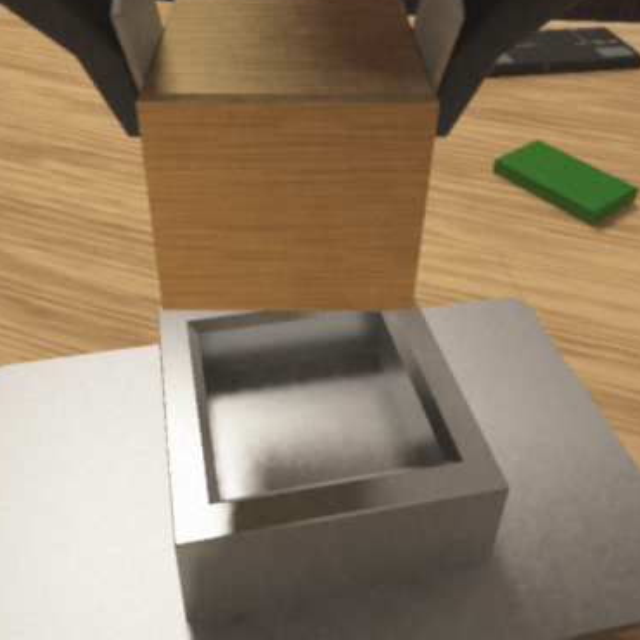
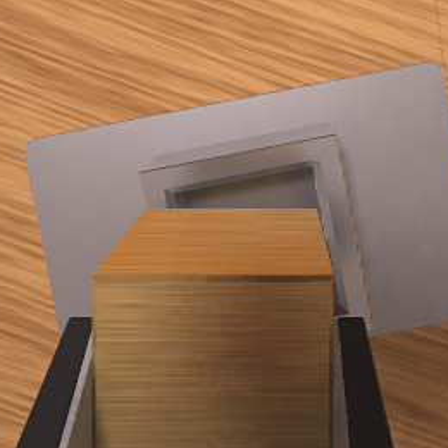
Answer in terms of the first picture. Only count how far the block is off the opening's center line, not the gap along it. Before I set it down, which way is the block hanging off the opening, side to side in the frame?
Left

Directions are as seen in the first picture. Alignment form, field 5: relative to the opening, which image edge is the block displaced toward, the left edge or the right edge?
Left edge

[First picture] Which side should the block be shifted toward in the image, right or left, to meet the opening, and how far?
Right, 4 mm

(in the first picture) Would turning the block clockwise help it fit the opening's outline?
No.

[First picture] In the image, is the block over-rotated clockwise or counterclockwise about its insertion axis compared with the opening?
clockwise

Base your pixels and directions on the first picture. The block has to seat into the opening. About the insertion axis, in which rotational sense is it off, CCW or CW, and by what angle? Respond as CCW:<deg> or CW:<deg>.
CW:11

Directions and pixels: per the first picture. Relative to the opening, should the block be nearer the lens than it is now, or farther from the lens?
Nearer
